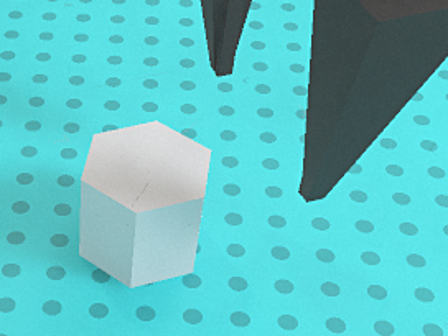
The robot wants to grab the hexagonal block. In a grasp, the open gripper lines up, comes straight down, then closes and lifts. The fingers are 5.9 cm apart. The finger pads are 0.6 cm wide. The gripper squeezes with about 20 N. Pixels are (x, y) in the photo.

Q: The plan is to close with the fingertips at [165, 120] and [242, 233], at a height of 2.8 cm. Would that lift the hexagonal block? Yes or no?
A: No
